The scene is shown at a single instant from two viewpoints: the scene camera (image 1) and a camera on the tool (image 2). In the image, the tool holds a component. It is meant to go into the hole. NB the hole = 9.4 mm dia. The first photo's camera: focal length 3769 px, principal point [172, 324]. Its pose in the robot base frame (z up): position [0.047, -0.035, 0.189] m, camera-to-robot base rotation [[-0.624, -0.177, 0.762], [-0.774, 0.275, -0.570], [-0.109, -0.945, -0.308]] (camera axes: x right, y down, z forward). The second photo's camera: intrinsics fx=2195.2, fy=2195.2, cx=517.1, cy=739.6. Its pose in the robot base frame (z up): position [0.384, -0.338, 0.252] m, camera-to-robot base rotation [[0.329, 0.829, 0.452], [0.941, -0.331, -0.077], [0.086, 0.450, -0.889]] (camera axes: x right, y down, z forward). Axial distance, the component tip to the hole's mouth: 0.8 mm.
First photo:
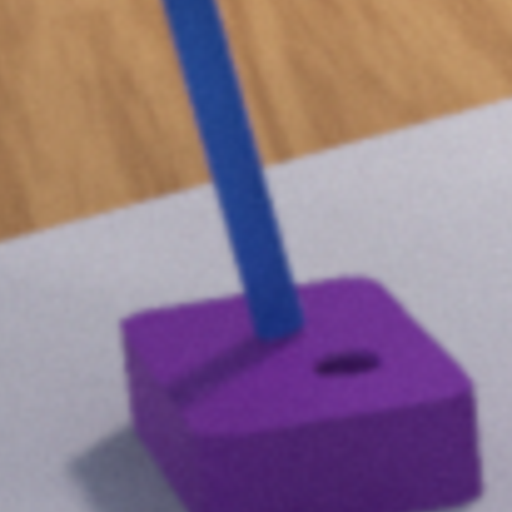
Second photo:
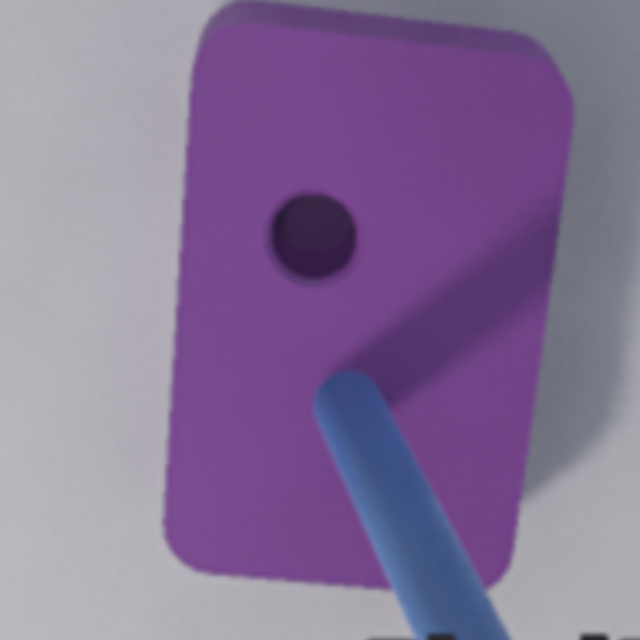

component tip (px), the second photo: [347, 404]
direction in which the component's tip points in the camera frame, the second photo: [-0.24, -0.48, 0.85]
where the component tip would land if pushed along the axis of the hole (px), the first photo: [281, 333]
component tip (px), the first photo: [280, 329]
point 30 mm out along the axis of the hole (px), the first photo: [326, 161]

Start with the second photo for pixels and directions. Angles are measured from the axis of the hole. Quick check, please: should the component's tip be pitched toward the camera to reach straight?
No

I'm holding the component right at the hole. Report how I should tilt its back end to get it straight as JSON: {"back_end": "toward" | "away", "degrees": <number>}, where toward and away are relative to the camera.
{"back_end": "toward", "degrees": 2.4}

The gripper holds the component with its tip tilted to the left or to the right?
The tip is tilted to the left.

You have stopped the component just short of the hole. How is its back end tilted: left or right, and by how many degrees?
Right, 8.7°
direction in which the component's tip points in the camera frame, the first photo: [0.26, 0.91, 0.31]
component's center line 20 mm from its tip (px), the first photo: [245, 202]

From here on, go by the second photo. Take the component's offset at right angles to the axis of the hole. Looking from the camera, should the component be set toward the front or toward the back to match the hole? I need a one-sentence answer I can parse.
It should be set toward the front.

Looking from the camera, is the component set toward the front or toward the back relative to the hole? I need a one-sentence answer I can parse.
It is set toward the back.
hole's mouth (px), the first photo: [346, 363]
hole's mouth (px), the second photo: [314, 238]
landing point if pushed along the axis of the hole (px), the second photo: [347, 401]
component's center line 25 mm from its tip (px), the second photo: [389, 489]

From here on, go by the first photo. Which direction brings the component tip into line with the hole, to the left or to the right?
right

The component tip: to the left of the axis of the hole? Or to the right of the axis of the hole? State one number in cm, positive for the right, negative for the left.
-0.89
